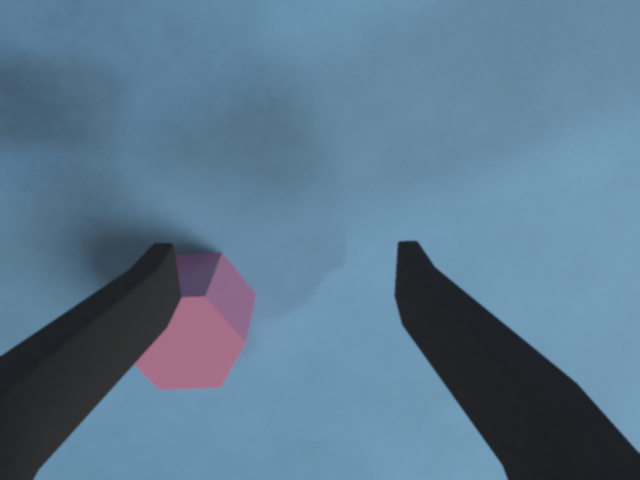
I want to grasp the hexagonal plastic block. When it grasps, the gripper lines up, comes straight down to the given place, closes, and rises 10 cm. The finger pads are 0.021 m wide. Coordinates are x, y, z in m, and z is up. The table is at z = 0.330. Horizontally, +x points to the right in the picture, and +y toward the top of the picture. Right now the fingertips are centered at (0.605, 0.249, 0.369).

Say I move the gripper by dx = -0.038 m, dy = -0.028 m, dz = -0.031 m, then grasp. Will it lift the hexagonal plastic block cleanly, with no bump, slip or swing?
Yes

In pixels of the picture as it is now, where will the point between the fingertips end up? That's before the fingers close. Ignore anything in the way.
(197, 296)
